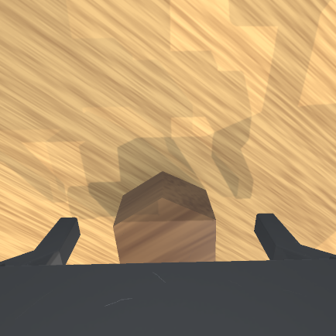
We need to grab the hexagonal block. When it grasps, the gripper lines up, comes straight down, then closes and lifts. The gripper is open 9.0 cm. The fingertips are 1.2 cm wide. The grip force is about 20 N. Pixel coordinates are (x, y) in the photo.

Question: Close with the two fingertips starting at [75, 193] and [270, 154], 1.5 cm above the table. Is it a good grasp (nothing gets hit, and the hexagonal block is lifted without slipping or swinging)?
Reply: No
